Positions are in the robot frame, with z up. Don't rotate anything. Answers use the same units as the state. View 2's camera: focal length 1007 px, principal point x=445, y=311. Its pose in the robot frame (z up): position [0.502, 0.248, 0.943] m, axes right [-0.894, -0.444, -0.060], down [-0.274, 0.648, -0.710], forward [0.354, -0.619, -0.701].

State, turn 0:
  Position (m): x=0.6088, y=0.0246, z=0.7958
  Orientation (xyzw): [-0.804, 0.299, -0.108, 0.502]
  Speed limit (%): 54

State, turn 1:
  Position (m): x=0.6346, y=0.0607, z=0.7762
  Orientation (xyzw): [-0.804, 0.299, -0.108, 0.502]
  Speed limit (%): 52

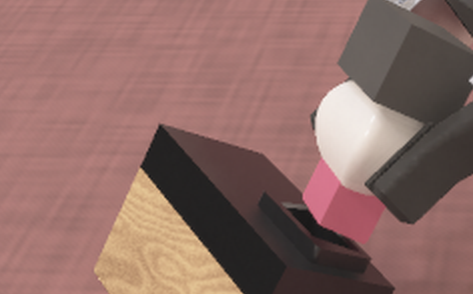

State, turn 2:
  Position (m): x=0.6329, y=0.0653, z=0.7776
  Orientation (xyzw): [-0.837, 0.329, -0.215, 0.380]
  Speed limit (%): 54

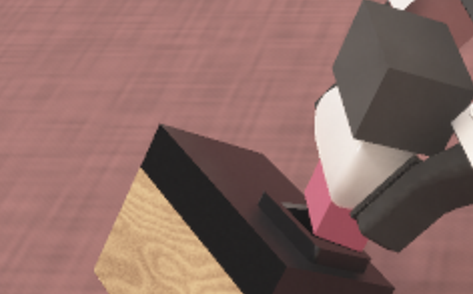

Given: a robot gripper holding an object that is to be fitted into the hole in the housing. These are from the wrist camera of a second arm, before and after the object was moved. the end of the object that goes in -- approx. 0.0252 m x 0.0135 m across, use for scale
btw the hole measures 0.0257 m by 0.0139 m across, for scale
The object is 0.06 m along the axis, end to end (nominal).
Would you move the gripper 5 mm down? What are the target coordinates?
x=0.6329, y=0.0653, z=0.7726
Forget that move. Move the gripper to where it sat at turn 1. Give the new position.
x=0.6346, y=0.0607, z=0.7762
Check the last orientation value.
[-0.837, 0.329, -0.215, 0.380]
